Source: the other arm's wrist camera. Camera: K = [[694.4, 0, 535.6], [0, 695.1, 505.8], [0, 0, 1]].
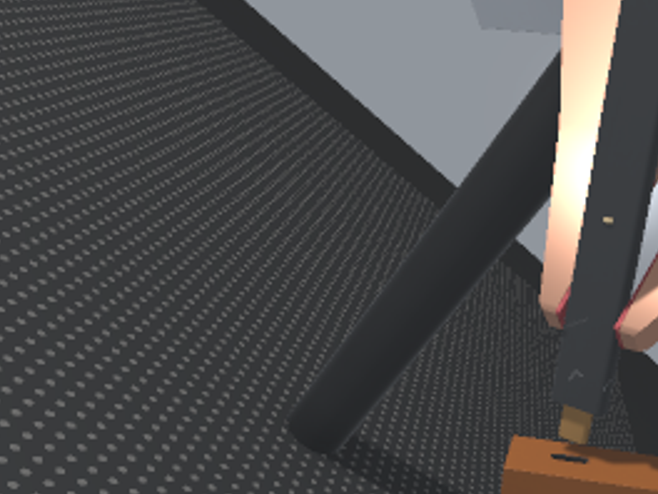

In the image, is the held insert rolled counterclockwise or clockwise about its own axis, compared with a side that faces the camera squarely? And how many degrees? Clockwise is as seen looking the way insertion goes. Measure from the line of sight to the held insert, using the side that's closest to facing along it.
Unclear from this view: somewhere between 40° clockwise and 3° clockwise. A closer look or another angle would help.
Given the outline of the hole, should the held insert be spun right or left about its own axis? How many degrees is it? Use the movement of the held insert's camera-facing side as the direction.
Unclear from this view: probably between 24° right and 60° right. I'd look again from closer, or from another side.
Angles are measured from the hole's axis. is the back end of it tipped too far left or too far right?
right
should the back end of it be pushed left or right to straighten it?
left
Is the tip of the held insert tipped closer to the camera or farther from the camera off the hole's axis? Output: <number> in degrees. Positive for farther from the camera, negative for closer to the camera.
0
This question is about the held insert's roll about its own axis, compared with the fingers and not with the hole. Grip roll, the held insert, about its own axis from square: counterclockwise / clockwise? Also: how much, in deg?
Hard to tell from this view: probably between 10° clockwise and 27° counterclockwise. A closer look or another angle would help.
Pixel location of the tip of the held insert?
(572, 439)
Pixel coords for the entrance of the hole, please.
(569, 458)
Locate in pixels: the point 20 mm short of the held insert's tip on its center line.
(599, 295)
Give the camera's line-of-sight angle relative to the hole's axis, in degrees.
68
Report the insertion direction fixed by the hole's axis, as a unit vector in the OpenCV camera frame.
[-0.13, 0.89, 0.45]
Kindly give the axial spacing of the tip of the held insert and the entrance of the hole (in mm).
2
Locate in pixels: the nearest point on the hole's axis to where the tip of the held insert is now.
(571, 445)
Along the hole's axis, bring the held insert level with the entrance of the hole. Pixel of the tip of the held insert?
(570, 452)
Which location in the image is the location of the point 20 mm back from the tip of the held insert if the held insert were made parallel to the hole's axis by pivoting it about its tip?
(595, 294)
